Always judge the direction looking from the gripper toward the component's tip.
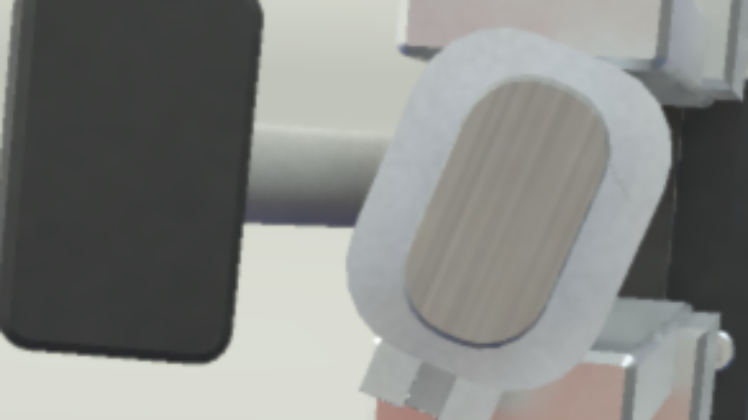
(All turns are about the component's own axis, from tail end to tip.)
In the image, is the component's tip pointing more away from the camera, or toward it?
toward

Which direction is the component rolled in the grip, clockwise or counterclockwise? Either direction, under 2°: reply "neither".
counterclockwise
